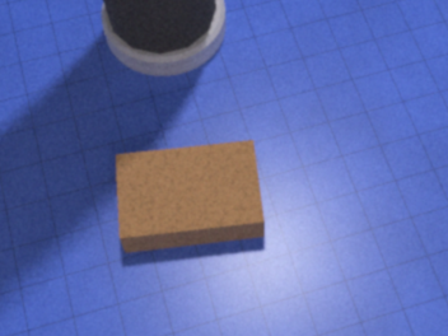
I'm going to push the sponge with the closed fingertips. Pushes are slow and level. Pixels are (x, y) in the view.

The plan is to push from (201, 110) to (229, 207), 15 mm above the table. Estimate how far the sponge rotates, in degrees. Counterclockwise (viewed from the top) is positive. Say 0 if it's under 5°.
-38

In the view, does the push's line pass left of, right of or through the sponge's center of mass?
Right of it

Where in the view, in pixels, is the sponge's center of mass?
(190, 195)

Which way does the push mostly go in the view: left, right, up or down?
down
